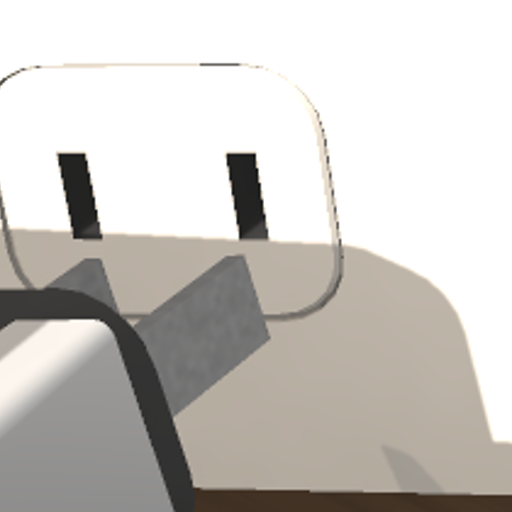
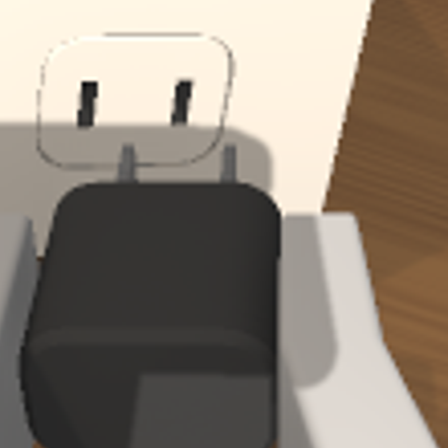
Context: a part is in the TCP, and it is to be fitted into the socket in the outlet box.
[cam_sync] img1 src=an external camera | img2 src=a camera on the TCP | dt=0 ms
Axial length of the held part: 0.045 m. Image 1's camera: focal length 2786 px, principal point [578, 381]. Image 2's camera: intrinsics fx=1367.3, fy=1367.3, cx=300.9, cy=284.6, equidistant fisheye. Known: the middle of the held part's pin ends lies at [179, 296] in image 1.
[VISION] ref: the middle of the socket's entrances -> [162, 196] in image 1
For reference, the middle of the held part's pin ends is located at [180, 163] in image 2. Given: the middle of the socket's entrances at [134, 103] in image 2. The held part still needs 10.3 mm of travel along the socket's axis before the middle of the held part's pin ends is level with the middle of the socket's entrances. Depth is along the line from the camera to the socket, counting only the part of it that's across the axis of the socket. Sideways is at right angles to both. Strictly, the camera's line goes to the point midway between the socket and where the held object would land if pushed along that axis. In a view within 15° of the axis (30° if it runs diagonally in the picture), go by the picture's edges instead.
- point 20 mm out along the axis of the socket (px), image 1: [71, 332]
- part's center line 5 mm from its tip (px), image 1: [136, 328]
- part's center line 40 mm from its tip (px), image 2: [153, 372]
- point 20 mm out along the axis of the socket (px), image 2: [169, 193]
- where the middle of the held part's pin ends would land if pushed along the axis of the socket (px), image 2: [162, 119]
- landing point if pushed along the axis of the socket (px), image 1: [222, 227]
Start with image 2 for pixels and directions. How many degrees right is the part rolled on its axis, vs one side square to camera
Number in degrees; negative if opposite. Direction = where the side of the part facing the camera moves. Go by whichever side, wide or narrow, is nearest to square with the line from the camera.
-9
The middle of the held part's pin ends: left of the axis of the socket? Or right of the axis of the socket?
right
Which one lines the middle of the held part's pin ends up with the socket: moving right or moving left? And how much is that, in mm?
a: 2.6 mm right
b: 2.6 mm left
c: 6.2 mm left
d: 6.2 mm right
b
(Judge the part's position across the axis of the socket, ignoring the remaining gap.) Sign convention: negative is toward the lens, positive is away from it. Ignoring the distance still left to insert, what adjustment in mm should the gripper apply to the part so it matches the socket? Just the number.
-4.0
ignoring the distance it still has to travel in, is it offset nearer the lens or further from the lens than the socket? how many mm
further from the lens, 4.0 mm
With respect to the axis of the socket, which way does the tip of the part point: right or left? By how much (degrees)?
right, 16°
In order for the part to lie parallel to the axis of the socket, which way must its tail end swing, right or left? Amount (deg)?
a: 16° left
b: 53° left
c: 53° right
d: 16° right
d
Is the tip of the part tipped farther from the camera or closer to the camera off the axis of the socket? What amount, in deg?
farther, 9°
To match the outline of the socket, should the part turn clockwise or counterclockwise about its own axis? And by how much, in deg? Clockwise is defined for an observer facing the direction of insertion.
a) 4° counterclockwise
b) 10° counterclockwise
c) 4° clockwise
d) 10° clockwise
d
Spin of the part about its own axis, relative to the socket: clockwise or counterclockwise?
counterclockwise
